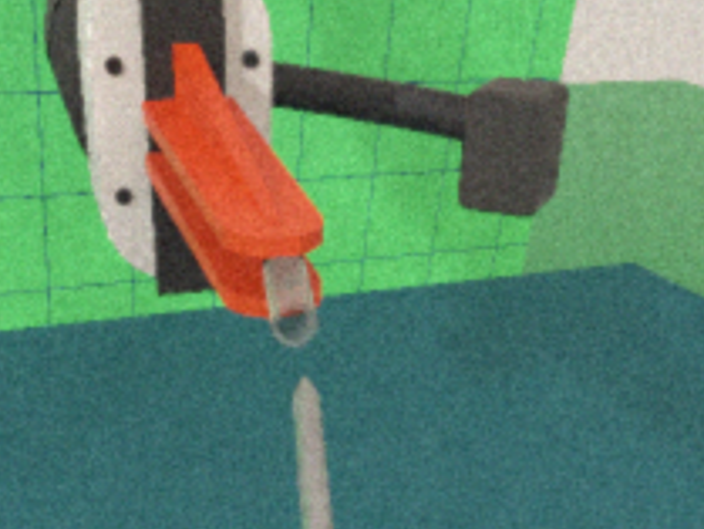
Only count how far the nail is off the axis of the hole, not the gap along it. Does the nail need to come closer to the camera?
Yes.
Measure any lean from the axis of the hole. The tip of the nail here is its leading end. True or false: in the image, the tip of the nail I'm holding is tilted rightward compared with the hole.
True
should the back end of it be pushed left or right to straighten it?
right
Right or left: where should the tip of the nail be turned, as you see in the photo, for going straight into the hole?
left
